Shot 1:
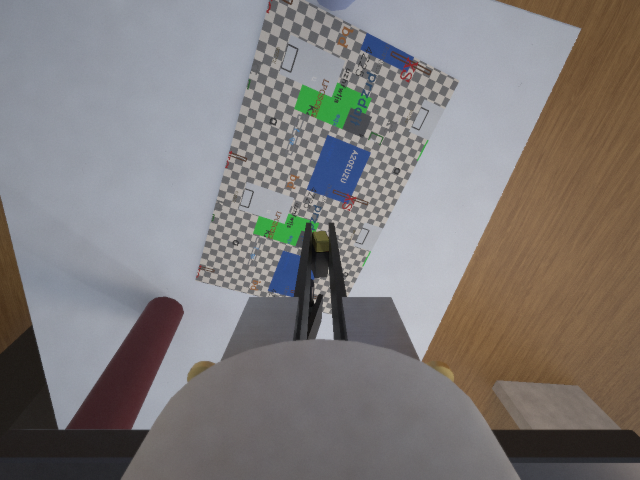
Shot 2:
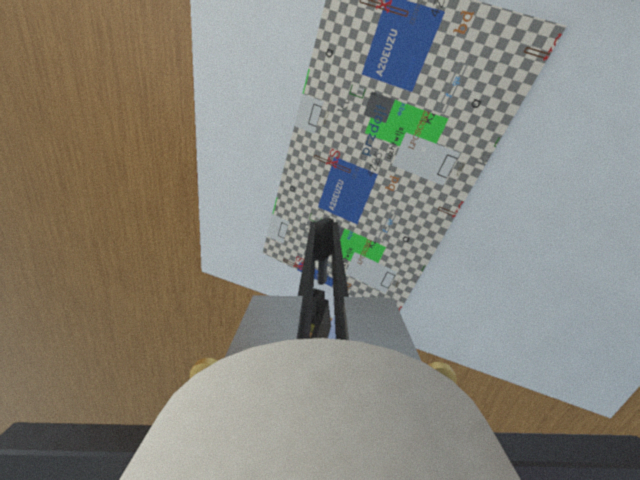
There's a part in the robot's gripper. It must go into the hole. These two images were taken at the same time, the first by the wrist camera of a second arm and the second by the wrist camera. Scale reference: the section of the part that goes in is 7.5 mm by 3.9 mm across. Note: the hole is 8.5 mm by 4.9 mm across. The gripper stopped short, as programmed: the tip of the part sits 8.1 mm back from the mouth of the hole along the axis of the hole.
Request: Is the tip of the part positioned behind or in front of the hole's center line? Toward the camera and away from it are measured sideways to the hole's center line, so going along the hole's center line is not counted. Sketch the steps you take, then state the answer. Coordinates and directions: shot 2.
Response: Shot 2: tip at (322, 282), hole at (315, 293)
Shot 1: tip at (310, 282), hole at (318, 271)
Let g be the gap along the axis, d the offset away from shot 2's camera, and s the offset to the right in shot 2
s ≈ 3.9 mm
In shot 2 it looks 6.3 mm out along the axis: 0.88 g + 0.47 d - 0.01 s = 6.3
In shot 1 it looks 7.0 mm out along the axis: 0.8 g - 0.59 d - 0.13 s = 7.0
Solving: g = 8.1 mm, d = -1.7 mm
=> in front

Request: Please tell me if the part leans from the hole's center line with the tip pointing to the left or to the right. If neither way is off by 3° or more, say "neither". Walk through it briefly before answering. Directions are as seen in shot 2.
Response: Tip at (322, 282)
30 mm back along its center line: (324, 232)
If it were straight, that would be at (323, 232)
The difference has a component of 1.1 px to the right
At about 1.84 px/mm, that's 1.1 / 1.84 = 0.6 mm
Its tail end leans asin(0.6 / 30) = 1° that way, so its tip points to the left
=> neither

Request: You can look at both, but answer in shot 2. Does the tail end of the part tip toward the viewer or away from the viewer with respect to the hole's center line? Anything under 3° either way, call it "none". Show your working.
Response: Tip at (322, 282)
30 mm back along its center line: (324, 232)
If it were straight, that would be at (323, 232)
The difference has a component of 0.2 px away from the viewer
At about 0.53 px/mm, that's 0.2 / 0.53 = 0.4 mm
Its tail end leans asin(0.4 / 30) = 1° that way, so its tip points toward the viewer
=> none

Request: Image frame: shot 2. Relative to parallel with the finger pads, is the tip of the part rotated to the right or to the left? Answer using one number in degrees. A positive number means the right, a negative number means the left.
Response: -2

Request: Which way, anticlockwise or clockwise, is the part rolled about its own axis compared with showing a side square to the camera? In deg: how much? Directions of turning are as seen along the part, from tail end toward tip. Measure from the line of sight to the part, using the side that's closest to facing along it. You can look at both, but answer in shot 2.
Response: Hard to tell from this view: somewhere between 38° clockwise and 2° clockwise. I'd look again from closer, or from another side.
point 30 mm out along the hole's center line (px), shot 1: (316, 309)
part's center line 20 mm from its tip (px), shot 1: (309, 307)
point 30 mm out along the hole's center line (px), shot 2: (315, 245)
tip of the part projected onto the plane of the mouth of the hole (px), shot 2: (321, 294)
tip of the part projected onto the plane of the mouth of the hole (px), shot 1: (311, 271)
